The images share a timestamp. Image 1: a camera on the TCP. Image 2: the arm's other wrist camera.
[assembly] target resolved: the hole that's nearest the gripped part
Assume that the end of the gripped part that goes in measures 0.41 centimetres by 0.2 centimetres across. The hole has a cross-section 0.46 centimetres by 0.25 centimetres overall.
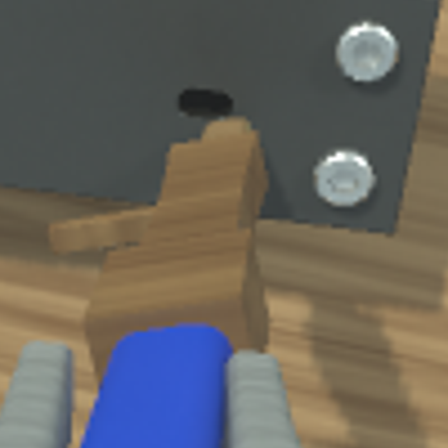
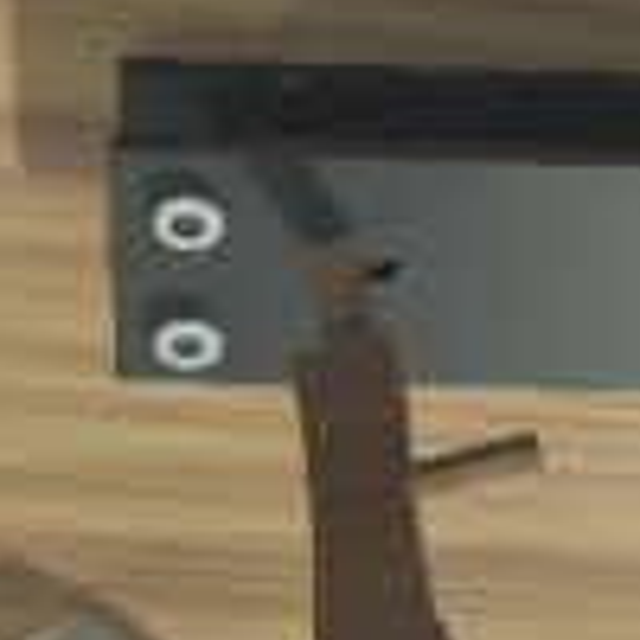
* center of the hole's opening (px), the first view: (205, 104)
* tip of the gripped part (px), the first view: (227, 130)
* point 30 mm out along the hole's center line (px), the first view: (192, 281)
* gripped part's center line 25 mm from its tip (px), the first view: (200, 243)
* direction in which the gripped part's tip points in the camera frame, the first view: [0.11, -0.31, 0.94]
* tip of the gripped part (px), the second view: (337, 265)
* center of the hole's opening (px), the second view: (365, 268)
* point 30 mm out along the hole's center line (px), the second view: (378, 603)
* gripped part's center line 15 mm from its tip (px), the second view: (356, 435)
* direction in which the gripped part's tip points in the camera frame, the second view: [-0.10, -0.67, 0.74]
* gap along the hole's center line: 1.5 mm
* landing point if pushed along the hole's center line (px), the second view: (337, 252)
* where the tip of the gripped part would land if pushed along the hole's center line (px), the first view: (227, 123)

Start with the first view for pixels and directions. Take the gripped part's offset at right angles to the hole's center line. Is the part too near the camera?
No

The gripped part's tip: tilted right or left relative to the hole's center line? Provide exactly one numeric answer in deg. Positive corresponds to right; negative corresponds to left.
4

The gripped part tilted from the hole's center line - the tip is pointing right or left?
right

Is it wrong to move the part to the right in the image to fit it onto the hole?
Yes

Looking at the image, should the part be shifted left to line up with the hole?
Yes

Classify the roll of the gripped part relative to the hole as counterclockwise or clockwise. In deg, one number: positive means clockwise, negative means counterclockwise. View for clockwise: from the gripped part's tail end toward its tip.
-19

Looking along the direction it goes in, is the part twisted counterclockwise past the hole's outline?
Yes.

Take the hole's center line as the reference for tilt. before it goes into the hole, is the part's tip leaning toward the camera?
no

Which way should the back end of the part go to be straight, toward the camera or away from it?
Away from the camera, by 6°.
